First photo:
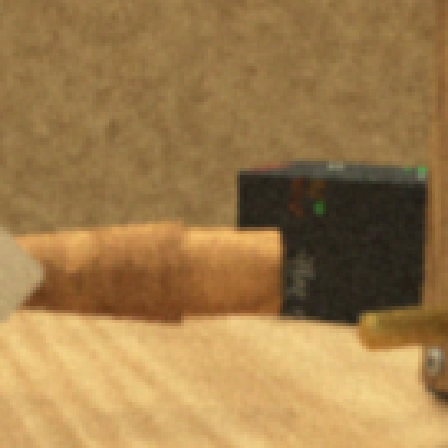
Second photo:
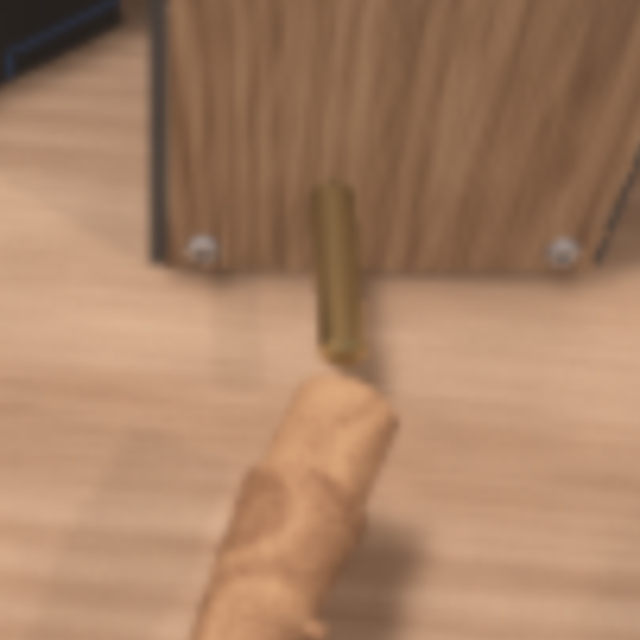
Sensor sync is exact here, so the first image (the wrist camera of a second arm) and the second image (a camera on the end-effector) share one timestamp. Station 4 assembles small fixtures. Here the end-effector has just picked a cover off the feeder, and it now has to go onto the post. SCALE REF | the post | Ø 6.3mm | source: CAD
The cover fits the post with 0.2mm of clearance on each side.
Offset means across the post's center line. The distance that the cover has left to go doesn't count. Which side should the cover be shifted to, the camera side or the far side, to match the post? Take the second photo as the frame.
The far side, 10.7 mm.
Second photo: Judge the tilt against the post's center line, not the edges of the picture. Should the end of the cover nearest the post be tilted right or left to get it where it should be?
left
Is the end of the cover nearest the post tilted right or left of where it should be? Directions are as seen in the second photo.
right
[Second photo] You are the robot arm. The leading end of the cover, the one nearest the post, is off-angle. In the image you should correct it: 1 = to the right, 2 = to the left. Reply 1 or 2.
2
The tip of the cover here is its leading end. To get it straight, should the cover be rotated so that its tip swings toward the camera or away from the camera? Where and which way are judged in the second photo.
Toward the camera
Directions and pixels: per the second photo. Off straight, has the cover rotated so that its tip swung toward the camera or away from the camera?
Away from the camera
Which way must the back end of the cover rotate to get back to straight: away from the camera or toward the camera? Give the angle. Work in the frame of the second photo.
Away from the camera, 4°
